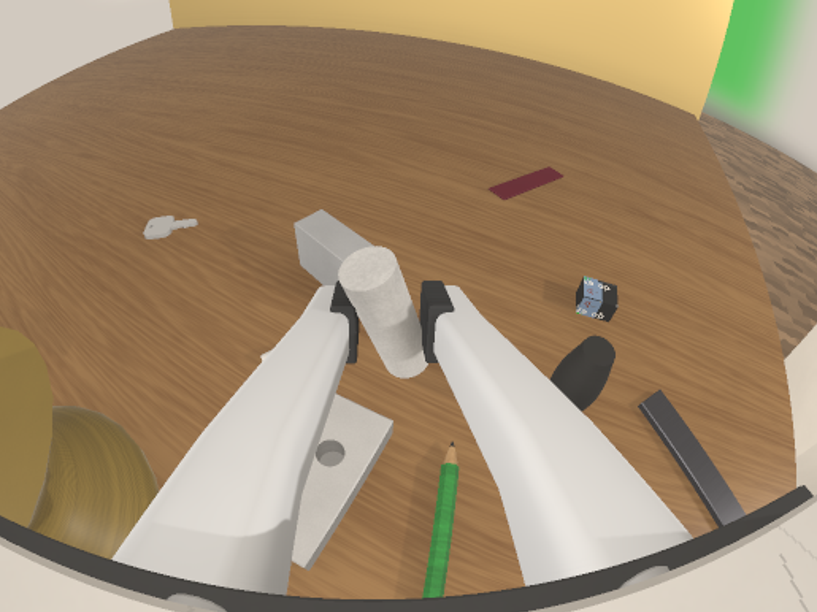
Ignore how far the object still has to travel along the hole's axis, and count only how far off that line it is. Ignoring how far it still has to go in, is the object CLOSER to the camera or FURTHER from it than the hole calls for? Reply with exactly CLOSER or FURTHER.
CLOSER

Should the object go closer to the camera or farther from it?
Farther

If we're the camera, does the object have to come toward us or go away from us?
away from us

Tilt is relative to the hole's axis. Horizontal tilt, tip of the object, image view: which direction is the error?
Right

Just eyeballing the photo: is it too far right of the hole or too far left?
It's too far right.
